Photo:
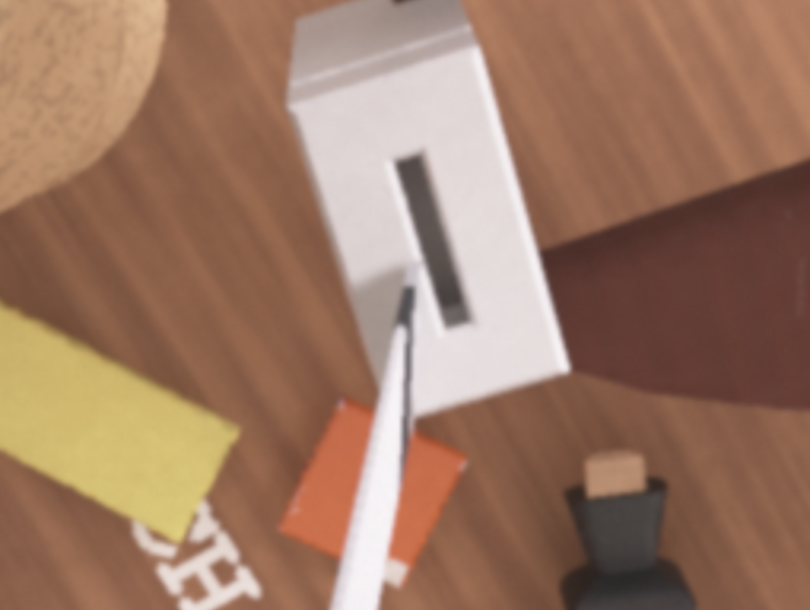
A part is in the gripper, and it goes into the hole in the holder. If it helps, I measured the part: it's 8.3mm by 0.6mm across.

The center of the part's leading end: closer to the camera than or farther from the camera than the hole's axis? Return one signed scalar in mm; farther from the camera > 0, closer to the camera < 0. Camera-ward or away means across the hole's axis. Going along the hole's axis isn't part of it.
5

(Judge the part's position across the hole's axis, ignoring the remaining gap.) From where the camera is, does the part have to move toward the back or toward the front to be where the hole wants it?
front

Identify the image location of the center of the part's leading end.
[412, 339]

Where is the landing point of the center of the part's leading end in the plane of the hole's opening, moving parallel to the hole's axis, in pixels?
[411, 337]

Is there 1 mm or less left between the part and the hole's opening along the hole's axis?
yes

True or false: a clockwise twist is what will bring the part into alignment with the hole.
False

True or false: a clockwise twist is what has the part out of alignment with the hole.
True

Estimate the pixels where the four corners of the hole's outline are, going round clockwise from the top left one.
[392, 163], [420, 154], [471, 324], [444, 332]

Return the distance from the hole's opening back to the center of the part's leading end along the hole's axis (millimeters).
0 mm

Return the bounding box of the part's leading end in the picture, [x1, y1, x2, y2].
[402, 260, 421, 414]

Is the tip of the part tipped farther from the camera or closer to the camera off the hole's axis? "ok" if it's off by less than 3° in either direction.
ok

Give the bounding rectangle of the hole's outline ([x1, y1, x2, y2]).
[392, 154, 471, 332]

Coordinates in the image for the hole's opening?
[432, 245]

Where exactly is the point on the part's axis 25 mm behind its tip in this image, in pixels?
[368, 552]

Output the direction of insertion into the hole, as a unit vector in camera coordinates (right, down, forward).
[-0.01, -0.43, 0.90]

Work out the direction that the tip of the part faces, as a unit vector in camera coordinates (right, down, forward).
[0.09, -0.45, 0.89]

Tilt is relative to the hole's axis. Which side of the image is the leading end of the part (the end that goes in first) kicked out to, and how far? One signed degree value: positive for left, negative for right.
-6°

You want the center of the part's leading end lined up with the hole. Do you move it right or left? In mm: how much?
right, 2 mm

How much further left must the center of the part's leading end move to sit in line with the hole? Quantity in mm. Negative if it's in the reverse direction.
-2
